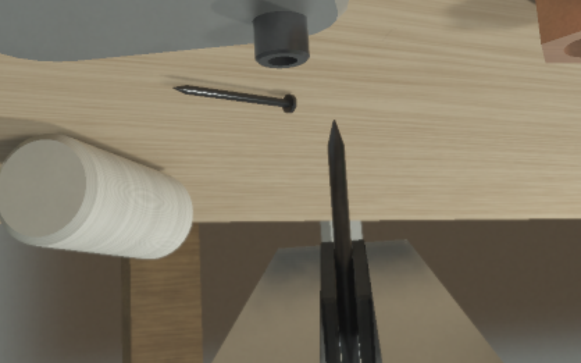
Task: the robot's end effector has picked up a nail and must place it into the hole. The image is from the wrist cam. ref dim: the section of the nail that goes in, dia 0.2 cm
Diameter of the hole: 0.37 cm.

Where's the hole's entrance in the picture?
(282, 61)
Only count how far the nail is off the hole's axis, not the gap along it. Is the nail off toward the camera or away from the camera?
toward the camera
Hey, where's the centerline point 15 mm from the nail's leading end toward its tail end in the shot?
(343, 253)
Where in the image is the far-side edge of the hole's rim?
(283, 65)
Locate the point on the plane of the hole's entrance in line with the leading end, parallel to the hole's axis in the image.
(328, 44)
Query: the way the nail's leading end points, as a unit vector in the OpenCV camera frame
[-0.07, -0.97, 0.21]
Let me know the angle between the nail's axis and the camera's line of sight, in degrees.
76.6
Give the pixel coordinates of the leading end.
(334, 120)
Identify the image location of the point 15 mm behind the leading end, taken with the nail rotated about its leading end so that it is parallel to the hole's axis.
(343, 253)
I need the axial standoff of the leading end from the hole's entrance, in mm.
9.1
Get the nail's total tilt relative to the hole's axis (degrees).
0.0
